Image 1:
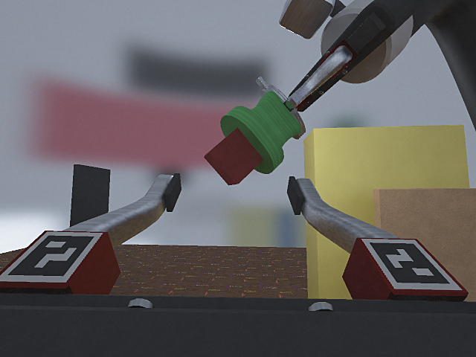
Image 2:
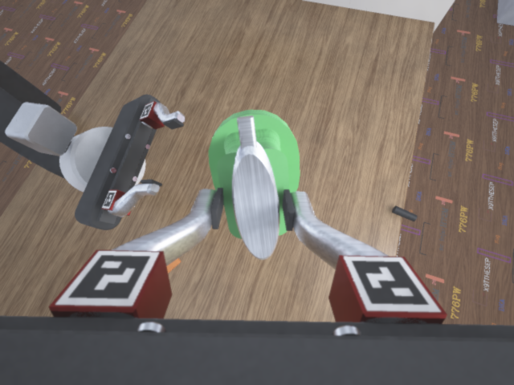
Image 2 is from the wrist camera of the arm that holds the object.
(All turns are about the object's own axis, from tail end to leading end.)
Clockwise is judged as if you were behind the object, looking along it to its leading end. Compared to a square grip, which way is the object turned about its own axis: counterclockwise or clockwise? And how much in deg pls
8 deg counterclockwise
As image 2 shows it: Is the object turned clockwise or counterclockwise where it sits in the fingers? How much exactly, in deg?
8 deg counterclockwise
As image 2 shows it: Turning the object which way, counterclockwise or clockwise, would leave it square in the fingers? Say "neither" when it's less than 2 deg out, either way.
clockwise
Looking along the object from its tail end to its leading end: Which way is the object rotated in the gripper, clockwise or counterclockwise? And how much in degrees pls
8 deg counterclockwise
